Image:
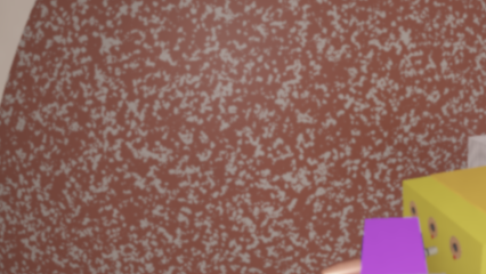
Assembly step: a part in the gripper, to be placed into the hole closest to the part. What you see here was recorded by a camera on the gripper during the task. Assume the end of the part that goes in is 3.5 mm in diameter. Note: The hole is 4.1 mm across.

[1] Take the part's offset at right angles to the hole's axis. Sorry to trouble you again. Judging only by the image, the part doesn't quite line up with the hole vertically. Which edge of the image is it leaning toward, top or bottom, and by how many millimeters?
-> Top, 1.0 mm
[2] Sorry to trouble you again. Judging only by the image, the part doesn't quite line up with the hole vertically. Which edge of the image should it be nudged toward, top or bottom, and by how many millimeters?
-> Bottom, 1.0 mm
